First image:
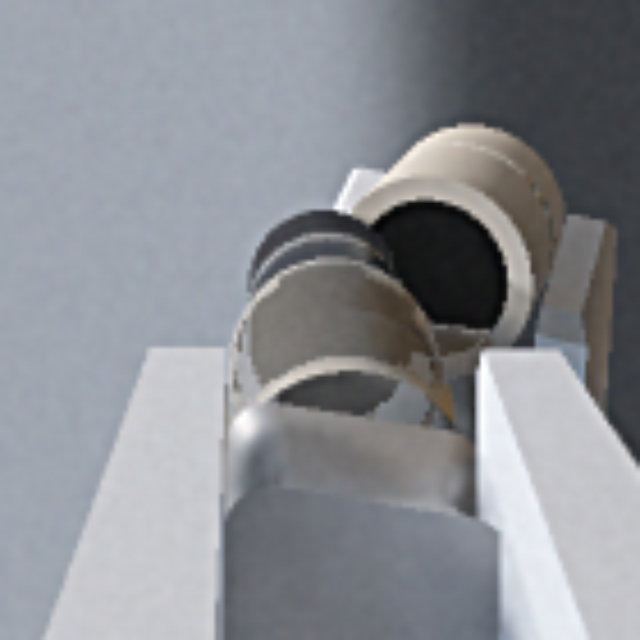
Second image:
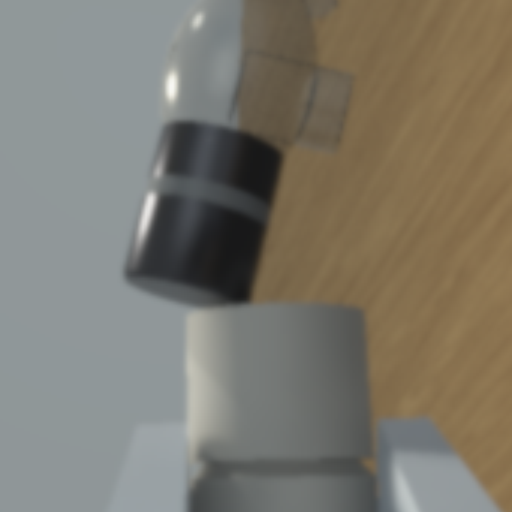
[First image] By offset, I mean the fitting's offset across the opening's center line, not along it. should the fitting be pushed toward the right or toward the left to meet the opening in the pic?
toward the right
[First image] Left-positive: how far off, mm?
8.5 mm
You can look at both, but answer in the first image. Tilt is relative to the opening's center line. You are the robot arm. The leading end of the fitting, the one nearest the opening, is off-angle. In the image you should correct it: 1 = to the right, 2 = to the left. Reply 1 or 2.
1
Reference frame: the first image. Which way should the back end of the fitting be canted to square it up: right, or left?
It should be canted left.
